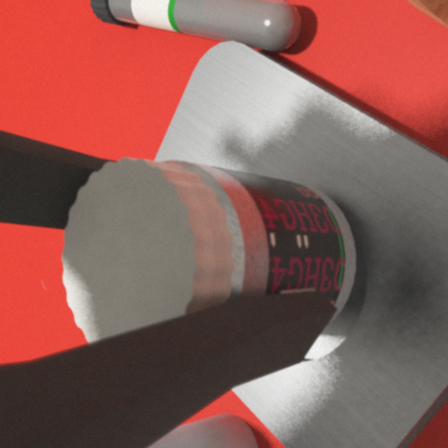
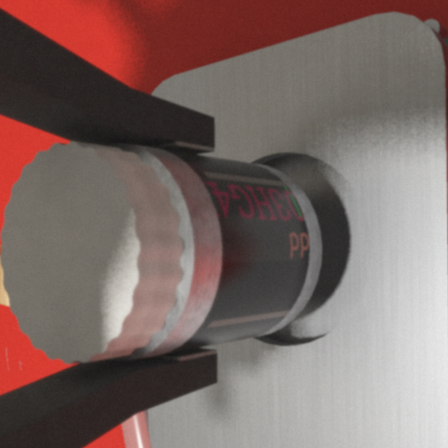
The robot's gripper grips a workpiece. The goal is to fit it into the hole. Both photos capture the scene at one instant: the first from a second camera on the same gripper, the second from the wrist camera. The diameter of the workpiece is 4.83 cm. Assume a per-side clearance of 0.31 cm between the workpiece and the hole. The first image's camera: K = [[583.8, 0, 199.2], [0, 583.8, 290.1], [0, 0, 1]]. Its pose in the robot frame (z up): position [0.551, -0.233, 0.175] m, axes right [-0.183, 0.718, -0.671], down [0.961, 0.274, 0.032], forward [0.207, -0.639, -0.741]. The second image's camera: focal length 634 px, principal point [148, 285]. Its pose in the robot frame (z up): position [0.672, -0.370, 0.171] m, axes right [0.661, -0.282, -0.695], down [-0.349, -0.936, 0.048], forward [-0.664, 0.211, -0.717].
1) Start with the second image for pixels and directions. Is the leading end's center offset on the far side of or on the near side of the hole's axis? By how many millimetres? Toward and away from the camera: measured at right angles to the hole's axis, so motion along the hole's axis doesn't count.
6.3 mm to the far side
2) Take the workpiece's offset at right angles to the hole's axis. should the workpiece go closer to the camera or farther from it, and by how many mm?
closer to the camera, 6.3 mm
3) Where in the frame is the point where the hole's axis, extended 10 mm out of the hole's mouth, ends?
[258, 250]
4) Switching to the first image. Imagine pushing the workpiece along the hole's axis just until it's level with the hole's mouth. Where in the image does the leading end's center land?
[297, 262]
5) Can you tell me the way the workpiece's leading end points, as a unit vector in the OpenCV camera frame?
[0.67, -0.03, 0.74]
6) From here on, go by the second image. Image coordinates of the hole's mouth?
[278, 250]
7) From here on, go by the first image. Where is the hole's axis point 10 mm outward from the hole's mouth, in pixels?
[269, 278]
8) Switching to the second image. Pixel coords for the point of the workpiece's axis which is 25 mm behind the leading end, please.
[190, 251]
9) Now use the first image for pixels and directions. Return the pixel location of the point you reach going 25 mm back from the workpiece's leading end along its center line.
[236, 261]
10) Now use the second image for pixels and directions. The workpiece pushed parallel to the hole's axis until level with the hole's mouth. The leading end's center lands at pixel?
[260, 250]
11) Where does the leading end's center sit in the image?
[248, 250]
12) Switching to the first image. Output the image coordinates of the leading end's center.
[287, 262]
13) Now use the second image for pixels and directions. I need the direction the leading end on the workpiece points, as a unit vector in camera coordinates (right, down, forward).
[0.69, -0.05, 0.72]
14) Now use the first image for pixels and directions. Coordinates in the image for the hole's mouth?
[288, 278]
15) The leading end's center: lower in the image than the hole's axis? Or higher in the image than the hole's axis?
Higher
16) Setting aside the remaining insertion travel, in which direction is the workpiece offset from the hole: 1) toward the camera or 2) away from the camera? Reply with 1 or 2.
1
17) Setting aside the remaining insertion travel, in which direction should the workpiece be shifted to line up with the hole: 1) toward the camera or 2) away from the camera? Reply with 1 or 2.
2
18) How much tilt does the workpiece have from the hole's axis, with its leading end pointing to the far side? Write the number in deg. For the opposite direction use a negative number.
0
